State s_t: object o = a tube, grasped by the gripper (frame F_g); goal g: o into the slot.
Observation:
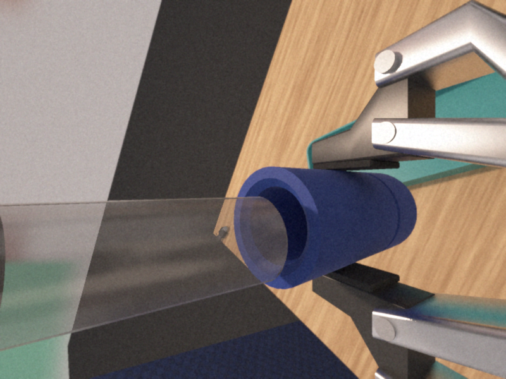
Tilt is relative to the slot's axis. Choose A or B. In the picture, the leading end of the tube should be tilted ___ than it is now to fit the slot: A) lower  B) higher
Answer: B

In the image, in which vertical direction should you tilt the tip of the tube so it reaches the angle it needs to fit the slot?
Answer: Up

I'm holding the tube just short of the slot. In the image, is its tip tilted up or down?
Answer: Down

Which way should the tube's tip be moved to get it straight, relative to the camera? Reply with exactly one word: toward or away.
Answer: away

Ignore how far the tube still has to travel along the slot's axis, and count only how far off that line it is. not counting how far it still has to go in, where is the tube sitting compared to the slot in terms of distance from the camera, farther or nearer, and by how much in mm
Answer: nearer, 2 mm

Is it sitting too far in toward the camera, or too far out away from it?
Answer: Too far in toward the camera

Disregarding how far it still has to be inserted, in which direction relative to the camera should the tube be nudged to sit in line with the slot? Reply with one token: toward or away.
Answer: away

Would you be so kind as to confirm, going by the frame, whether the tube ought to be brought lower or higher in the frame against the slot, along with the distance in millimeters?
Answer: Higher, 2 mm

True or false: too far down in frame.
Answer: True

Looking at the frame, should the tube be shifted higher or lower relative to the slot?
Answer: Higher
